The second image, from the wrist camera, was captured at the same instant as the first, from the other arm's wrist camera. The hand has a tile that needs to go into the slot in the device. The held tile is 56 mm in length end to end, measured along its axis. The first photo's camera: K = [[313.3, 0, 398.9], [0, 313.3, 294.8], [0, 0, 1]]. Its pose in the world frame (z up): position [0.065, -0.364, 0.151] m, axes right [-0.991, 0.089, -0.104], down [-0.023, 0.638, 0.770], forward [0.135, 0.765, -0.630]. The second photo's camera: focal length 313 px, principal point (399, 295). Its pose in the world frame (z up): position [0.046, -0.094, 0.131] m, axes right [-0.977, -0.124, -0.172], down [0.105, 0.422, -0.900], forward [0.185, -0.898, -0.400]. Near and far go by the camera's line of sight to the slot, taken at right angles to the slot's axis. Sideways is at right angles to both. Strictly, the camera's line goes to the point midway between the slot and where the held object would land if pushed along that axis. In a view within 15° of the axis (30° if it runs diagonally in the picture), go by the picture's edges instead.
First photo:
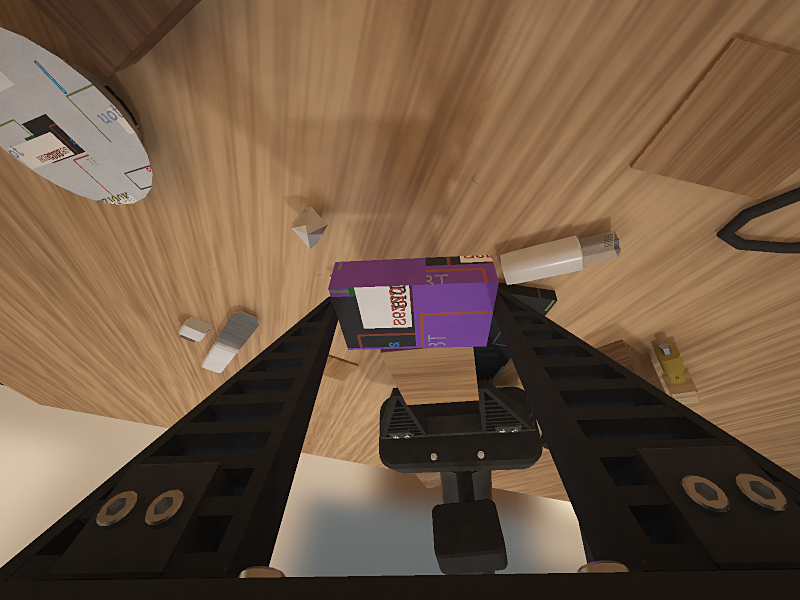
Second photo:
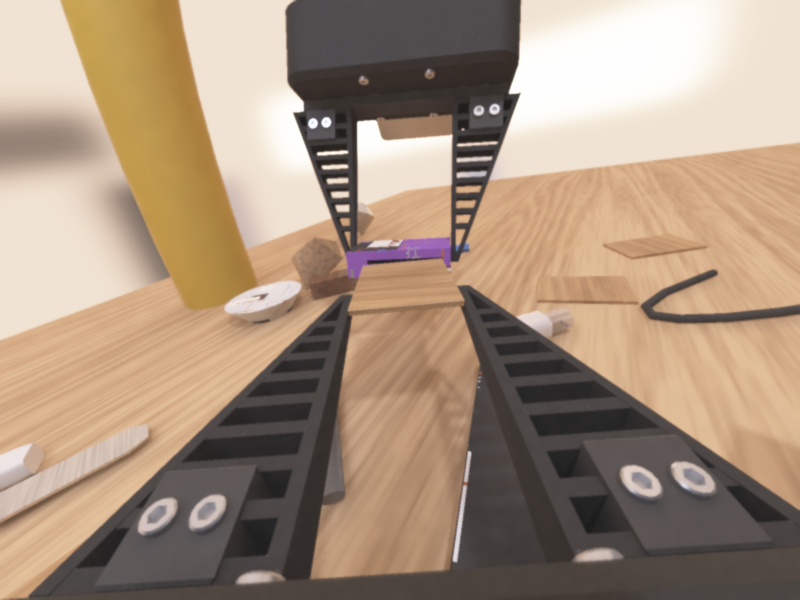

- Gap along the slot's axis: 6.8 mm
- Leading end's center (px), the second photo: (402, 264)
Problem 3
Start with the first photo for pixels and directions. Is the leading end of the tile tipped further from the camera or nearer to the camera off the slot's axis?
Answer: Nearer
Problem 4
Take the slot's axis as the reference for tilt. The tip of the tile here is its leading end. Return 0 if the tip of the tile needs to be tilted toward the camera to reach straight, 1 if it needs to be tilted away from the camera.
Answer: 1
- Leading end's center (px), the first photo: (425, 346)
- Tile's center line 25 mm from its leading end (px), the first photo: (433, 374)
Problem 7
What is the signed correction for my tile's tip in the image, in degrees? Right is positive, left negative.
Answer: 9°
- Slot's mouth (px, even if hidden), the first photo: (424, 336)
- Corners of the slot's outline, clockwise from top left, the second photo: (366, 260), (442, 257), (442, 261), (367, 264)
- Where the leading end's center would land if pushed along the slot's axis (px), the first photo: (424, 336)
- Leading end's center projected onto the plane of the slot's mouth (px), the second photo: (404, 261)
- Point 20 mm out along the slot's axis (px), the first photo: (425, 362)
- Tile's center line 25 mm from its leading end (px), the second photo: (403, 279)
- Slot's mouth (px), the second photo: (404, 261)
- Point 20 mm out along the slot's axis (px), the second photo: (398, 270)
